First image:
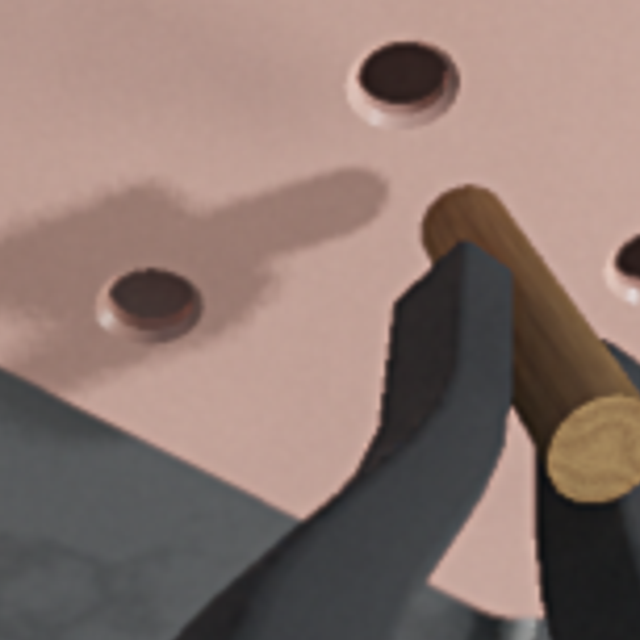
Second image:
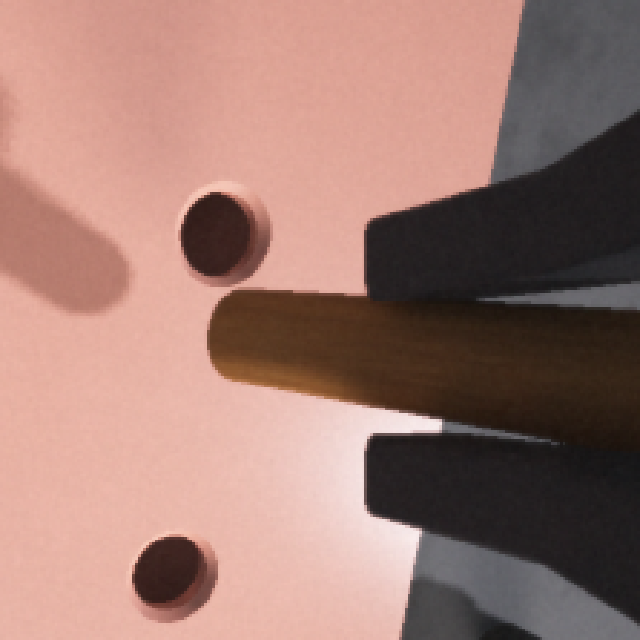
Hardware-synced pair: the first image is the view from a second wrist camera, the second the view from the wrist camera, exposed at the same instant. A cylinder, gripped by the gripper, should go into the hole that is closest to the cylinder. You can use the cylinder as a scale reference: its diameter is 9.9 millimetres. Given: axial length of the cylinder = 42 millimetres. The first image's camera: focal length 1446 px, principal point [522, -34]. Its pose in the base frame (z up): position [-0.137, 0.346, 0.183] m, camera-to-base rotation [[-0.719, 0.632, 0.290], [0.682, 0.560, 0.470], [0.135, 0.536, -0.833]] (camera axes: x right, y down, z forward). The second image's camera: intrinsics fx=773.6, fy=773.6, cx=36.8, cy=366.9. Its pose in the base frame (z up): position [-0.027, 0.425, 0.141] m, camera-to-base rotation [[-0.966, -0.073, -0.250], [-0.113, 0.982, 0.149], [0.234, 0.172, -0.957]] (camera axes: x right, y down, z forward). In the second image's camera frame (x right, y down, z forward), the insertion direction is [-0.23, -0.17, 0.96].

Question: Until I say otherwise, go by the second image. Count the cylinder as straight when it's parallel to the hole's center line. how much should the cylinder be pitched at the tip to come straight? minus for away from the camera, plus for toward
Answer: -18°
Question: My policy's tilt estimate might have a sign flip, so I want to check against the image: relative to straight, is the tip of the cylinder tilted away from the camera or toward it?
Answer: The tip is tilted toward the camera.
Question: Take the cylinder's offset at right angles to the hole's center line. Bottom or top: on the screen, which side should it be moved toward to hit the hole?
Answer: top
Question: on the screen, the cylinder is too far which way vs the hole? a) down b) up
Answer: a
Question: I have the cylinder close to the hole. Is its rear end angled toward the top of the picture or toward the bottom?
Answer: Top
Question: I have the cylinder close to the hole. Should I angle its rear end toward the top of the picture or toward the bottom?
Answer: Bottom
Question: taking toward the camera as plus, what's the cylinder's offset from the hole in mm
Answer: +3 mm
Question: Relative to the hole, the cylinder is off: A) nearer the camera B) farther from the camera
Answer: A
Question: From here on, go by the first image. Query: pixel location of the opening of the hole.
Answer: [403, 85]
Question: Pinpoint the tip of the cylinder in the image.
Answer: [463, 227]
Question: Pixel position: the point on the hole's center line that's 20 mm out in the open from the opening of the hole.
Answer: [416, 205]
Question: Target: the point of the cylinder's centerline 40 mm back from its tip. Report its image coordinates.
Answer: [597, 437]
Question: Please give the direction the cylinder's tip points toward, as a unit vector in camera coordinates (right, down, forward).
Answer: [-0.31, -0.27, 0.91]
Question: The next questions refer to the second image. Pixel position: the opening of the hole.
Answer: [223, 234]
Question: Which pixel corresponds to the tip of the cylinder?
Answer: [240, 334]
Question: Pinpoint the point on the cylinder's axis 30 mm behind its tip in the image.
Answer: [546, 372]
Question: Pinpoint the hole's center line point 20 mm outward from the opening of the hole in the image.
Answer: [319, 236]
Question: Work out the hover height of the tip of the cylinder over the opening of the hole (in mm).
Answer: 13 mm
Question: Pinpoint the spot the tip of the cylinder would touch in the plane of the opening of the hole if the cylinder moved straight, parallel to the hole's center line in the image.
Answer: [188, 320]
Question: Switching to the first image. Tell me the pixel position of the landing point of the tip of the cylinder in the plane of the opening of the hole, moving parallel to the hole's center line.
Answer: [452, 149]
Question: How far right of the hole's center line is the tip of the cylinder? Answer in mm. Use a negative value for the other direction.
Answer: 5
